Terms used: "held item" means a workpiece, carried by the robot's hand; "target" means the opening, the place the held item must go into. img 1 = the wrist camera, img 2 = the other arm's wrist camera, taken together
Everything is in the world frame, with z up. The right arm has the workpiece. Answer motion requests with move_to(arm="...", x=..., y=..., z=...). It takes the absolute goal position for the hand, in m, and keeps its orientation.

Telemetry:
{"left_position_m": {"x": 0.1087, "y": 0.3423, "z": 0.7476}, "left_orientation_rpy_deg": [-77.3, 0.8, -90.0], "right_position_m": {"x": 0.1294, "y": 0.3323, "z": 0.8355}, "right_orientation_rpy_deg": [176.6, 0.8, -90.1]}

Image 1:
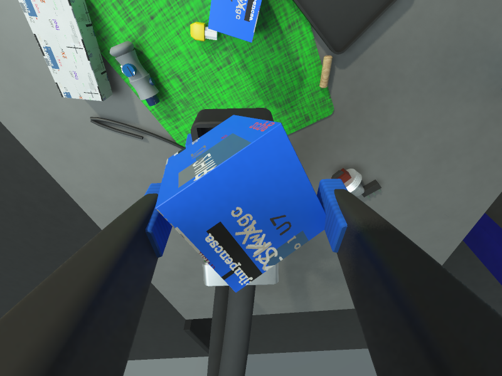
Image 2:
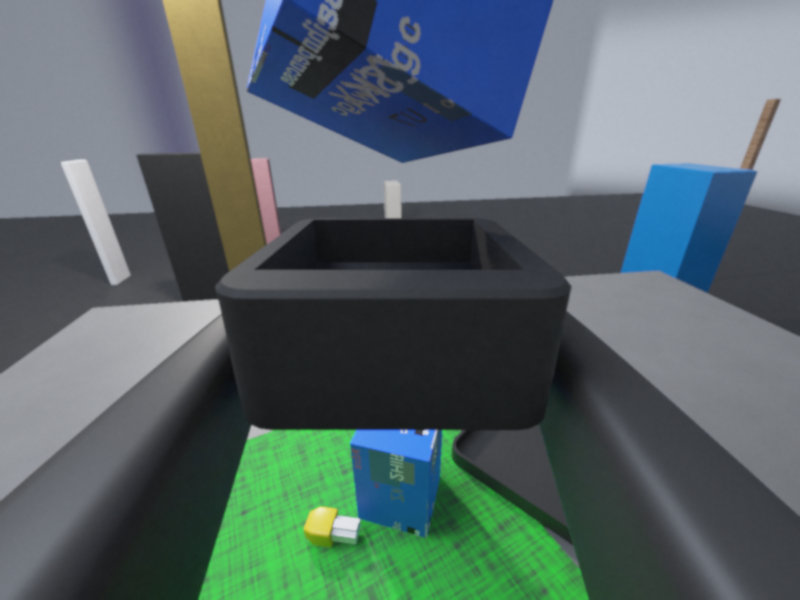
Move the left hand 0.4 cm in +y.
move_to(arm="left", x=0.1087, y=0.3463, z=0.7476)
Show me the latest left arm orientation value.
[-77.3, 0.8, -90.0]
